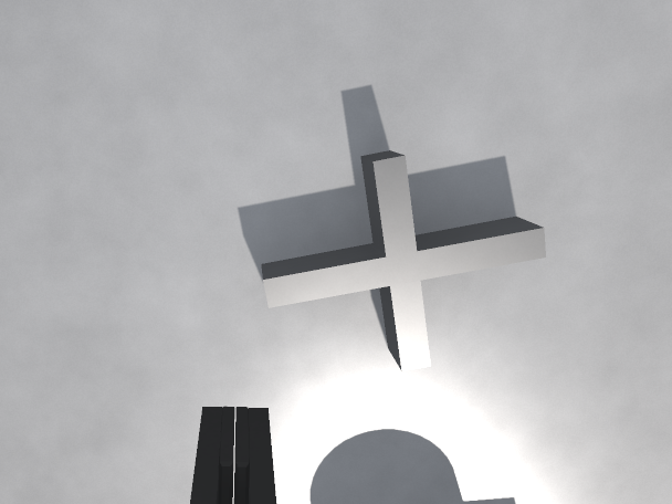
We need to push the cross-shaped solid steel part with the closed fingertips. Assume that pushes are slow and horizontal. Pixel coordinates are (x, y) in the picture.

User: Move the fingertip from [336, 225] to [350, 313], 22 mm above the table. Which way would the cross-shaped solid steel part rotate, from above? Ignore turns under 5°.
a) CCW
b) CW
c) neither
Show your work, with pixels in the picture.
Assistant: In the picture, it goes mostly down.
The center of mass is at [395, 260]. Projected to the push's height, it's at [400, 265].
The push's line passes left of the center of mass.
Pushing down, left of the center of mass, turns it counterclockwise.
Answer: a
